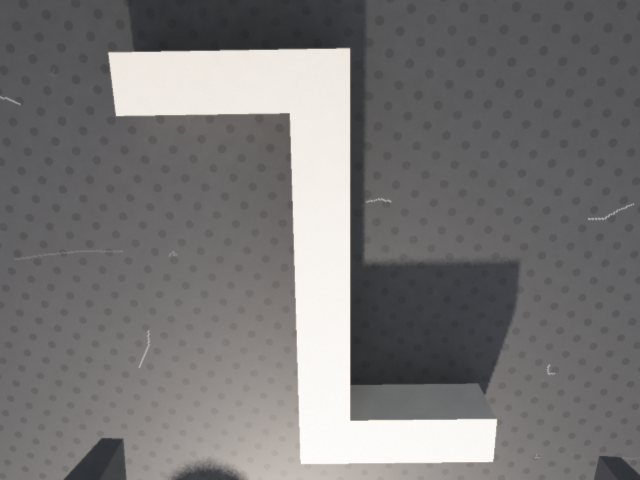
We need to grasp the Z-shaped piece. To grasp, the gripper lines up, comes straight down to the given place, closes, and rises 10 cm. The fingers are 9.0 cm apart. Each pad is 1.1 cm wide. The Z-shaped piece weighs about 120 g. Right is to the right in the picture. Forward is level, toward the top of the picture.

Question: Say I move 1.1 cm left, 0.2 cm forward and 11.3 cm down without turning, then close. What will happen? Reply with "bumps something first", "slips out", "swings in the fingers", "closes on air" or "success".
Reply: success

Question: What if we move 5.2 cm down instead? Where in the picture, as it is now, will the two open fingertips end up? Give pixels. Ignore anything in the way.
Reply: [190, 337] and [504, 349]

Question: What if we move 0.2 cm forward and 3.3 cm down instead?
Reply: [171, 363] and [529, 377]

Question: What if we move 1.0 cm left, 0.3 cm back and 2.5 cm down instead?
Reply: [121, 402] and [499, 416]
